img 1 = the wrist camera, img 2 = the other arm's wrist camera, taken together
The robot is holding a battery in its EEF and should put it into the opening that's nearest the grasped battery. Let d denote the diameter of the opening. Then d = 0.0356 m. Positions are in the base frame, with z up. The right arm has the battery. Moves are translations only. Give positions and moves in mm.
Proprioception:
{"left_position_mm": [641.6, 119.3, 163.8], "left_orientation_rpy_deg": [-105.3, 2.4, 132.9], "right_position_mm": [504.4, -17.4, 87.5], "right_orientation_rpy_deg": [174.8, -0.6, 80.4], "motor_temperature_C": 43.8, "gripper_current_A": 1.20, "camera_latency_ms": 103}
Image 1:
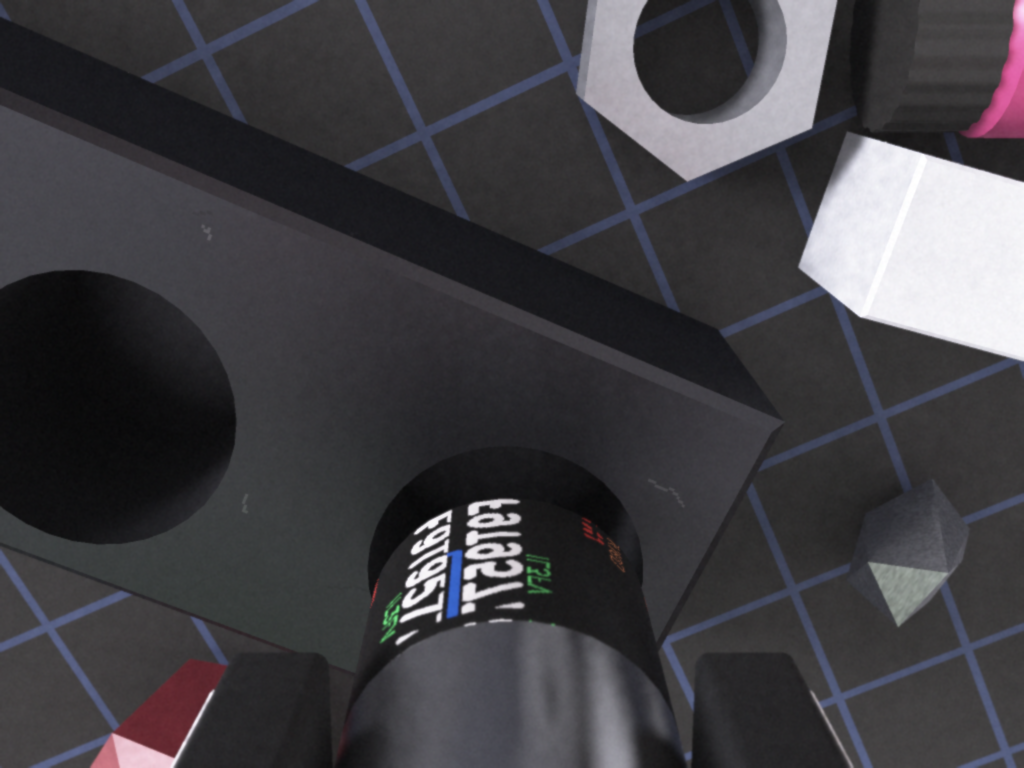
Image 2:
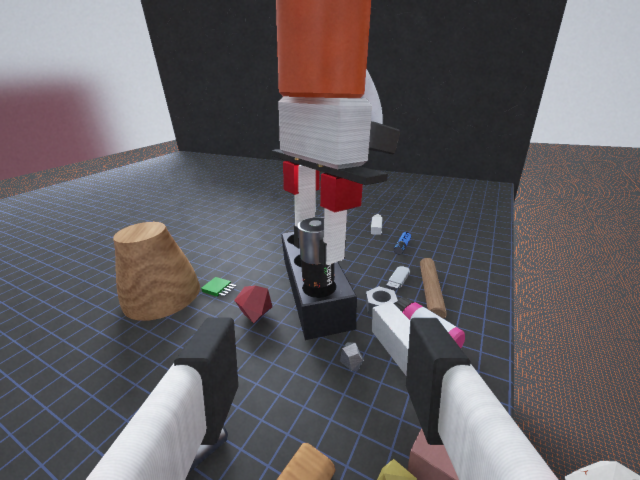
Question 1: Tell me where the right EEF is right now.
[504.4, -17.4, 87.5]
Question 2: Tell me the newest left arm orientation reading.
[-105.3, 2.4, 132.9]
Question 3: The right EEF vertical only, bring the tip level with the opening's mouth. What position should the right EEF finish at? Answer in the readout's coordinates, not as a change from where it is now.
[504.4, -17.4, 76.2]
